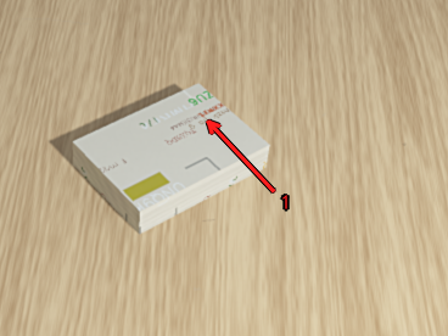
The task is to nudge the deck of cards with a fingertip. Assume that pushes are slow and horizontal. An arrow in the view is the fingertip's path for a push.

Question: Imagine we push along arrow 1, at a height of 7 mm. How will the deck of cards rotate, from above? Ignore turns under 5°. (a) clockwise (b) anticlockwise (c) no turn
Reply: b
